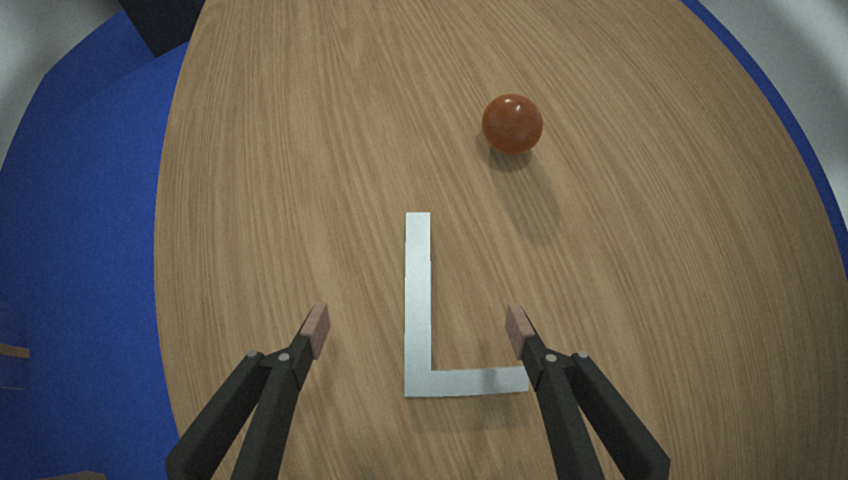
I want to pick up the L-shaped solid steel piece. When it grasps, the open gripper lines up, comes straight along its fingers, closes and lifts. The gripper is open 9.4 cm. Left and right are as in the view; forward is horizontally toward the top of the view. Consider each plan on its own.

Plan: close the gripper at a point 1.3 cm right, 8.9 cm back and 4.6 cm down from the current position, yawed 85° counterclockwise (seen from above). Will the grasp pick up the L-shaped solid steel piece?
No

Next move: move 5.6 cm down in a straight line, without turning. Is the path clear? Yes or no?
No

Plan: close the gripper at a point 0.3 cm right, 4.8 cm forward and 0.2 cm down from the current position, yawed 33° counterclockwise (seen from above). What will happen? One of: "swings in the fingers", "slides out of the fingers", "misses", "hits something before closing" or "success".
misses

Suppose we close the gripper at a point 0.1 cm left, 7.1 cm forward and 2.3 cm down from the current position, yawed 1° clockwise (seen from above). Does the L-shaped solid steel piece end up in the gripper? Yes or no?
No

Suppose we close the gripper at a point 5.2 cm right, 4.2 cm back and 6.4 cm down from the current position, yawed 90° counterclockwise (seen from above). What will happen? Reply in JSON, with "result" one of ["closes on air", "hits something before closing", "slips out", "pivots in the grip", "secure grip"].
{"result": "hits something before closing"}
